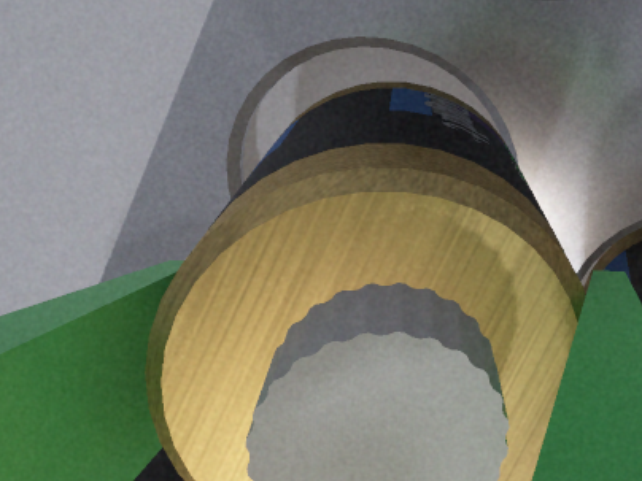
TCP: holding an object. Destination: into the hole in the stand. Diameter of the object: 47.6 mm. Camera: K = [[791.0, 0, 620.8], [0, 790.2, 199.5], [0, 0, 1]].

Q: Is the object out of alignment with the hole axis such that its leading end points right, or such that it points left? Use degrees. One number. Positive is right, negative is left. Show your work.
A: Leading end at [396, 205]
50 mm back along its center line: [390, 312]
If it were straight, that would be at [312, 318]
The difference has a component of 75.7 px right
At about 7.8 px/mm, that's 75.7 / 7.8 = 9.7 mm
Its back end leans asin(9.7 / 50) = 11° that way, so its leading end points left
=> -11
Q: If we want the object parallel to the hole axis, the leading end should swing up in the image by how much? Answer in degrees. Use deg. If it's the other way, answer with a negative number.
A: 0
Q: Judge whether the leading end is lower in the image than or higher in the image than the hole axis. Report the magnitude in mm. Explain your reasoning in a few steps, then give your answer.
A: Leading end at [396, 205], hole at [375, 183]
Gap along the axis ≈ 5.6 mm
Pushed straight in, it lands at [402, 196]
Its miss has a component of 14.3 px down in the image
Scale that way ≈ 4.92 px/mm
Offset = 14.3 / 4.92 = 2.9 mm
=> 2.9 mm lower
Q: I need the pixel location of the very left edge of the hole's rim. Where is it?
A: [238, 185]
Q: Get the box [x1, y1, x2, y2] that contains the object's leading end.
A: [272, 91, 511, 311]
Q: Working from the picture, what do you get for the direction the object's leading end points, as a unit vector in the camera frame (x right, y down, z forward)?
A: [-0.25, -0.27, 0.93]
